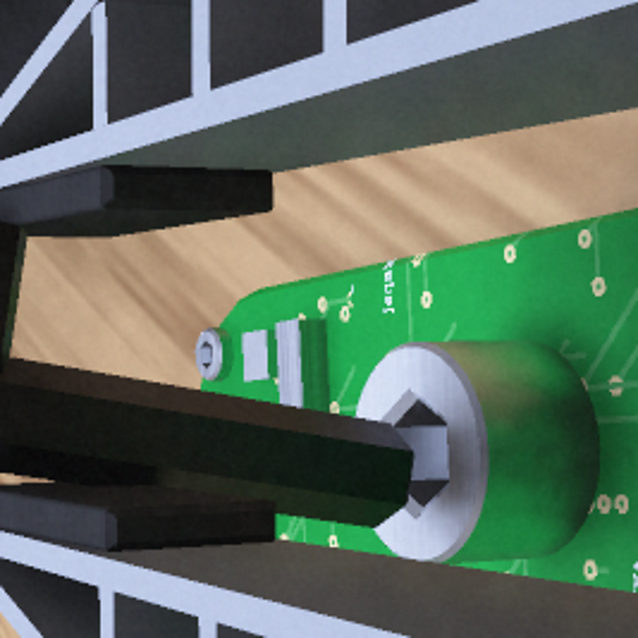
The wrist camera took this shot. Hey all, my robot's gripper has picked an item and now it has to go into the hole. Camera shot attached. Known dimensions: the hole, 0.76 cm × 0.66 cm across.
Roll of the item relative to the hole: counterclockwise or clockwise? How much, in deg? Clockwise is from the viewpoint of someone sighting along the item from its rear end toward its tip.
Clockwise, 4°
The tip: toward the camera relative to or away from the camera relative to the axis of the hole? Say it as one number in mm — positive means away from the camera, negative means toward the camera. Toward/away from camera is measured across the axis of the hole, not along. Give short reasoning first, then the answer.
Tip at (388, 476), hole at (412, 453)
Gap along the axis ≈ 3.9 mm
Pushed straight in, it lands at (435, 474)
Its miss has a component of 22.0 px toward the camera
Scale that way ≈ 8.73 px/mm
Offset = 22.0 / 8.73 = 2.5 mm
Answer: -2.5
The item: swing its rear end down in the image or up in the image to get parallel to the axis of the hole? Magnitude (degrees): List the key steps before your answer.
Tip at (388, 476)
20 mm back along its center line: (123, 433)
If it were straight, that would be at (121, 488)
The difference has a component of 54.6 px up in the image
At about 15.83 px/mm, that's 54.6 / 15.83 = 3.4 mm
Its rear end leans asin(3.4 / 20) = 10° that way, so its tip points down in the image
Answer: Down, 10°
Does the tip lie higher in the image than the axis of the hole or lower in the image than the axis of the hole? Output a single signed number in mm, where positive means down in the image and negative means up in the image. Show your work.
Tip at (388, 476), hole at (412, 453)
Gap along the axis ≈ 3.9 mm
Pushed straight in, it lands at (435, 474)
Its miss has a component of 21.7 px down in the image
Scale that way ≈ 14.52 px/mm
Offset = 21.7 / 14.52 = 1.5 mm
Answer: 1.5
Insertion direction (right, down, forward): [0.93, -0.02, 0.38]
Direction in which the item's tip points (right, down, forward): [0.92, 0.15, 0.37]
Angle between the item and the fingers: 91°
